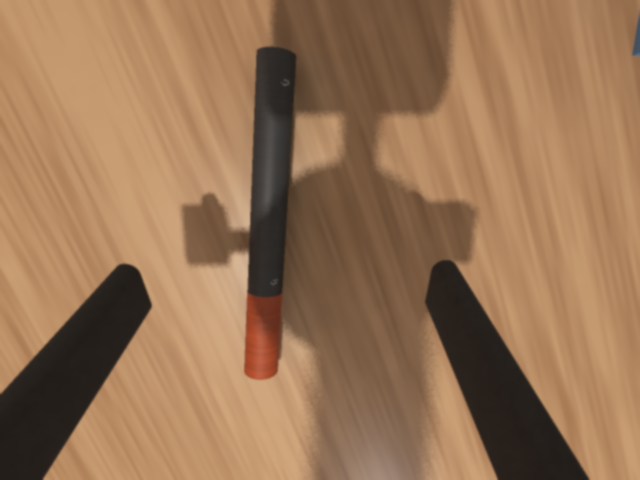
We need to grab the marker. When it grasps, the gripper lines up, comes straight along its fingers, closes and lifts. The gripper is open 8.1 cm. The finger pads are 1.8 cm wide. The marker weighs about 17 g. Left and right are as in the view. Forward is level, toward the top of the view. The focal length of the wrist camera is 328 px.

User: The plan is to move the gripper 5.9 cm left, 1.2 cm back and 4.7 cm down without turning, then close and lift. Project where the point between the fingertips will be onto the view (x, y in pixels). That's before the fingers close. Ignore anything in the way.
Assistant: (164, 276)

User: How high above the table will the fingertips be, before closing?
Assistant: 1.4 cm

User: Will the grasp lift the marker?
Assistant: No

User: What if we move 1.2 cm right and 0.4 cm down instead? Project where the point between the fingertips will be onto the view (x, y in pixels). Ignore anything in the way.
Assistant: (327, 281)

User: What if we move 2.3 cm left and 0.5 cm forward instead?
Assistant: (206, 268)

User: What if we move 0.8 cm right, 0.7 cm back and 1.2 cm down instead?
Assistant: (314, 293)

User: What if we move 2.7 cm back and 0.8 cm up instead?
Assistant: (286, 387)
